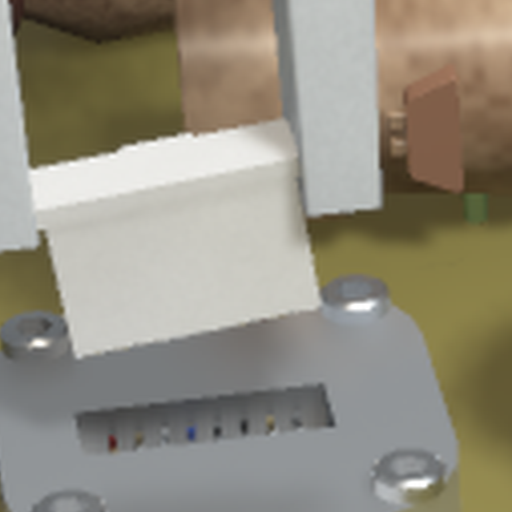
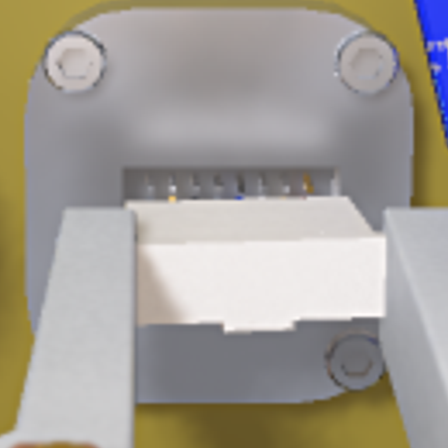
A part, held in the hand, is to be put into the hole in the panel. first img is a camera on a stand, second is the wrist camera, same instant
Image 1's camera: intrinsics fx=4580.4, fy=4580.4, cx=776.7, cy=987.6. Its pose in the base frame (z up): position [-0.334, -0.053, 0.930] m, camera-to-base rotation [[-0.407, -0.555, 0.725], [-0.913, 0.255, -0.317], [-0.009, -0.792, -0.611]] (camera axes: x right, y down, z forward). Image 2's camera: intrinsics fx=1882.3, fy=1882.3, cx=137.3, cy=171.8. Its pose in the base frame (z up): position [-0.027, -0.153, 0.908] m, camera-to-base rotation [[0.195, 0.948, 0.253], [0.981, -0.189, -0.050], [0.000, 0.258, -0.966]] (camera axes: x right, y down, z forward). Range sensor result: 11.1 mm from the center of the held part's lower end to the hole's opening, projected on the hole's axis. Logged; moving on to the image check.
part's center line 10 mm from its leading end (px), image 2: (251,262)
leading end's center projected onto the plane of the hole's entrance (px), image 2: (230,203)
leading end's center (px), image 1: (194,315)
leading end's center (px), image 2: (236,233)
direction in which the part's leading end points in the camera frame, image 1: [0.11, 0.78, 0.62]
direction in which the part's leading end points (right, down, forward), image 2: [-0.10, -0.26, 0.96]

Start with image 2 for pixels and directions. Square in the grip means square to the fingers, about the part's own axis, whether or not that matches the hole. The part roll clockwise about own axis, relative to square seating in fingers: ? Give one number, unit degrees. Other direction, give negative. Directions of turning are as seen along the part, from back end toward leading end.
0

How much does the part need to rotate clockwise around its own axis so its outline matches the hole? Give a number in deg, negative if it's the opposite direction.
0
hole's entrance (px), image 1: (204,419)
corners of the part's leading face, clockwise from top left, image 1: (67,321), (310,271), (322,309), (75,360)
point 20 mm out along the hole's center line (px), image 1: (186,229)
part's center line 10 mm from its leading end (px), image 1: (174,220)
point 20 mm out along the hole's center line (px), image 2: (240,259)
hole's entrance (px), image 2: (230,203)
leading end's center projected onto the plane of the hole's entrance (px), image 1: (204,419)
